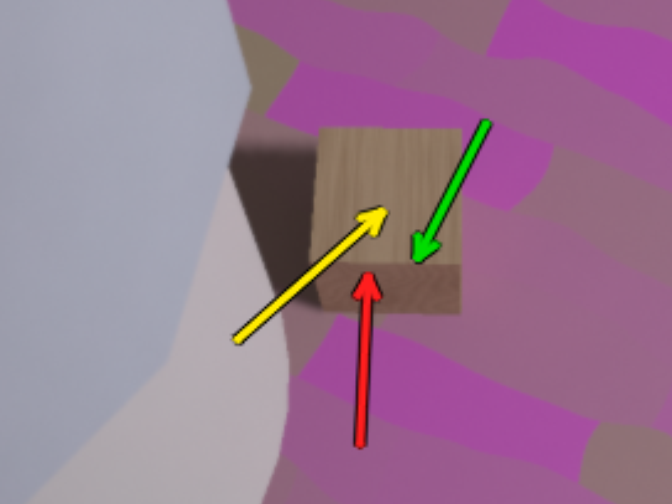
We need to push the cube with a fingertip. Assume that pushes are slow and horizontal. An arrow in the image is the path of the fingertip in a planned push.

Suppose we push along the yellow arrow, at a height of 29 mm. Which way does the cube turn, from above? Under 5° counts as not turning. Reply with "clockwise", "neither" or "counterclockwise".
neither
